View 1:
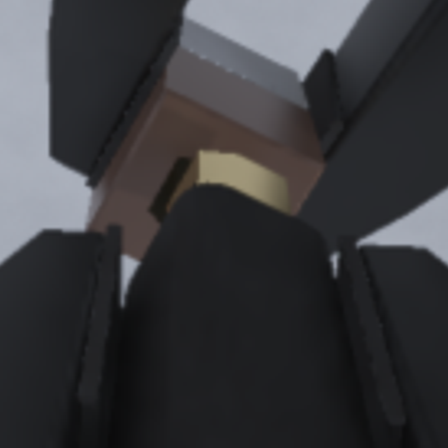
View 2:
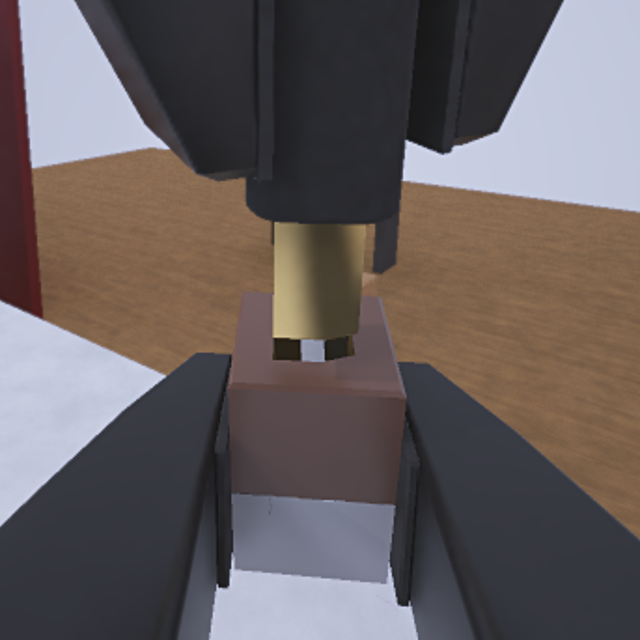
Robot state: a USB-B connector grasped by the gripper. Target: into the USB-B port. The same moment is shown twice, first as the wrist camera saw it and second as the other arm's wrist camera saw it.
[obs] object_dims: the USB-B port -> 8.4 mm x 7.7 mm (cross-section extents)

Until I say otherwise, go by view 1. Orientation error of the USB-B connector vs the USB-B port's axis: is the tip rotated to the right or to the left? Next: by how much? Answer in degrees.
1 deg right
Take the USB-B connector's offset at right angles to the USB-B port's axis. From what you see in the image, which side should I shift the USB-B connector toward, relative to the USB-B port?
The left
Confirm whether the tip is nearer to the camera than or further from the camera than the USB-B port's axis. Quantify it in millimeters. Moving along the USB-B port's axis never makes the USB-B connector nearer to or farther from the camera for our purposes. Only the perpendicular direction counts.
3 mm nearer
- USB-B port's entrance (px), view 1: [201, 203]
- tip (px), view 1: [222, 196]
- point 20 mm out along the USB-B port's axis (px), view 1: [206, 336]
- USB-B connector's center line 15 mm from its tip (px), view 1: [226, 297]
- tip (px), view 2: [314, 316]
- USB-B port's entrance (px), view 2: [312, 334]
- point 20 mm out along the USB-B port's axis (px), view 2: [318, 142]
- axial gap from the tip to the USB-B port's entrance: 4 mm
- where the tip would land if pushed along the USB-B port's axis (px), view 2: [313, 356]
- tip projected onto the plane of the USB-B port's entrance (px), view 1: [220, 172]
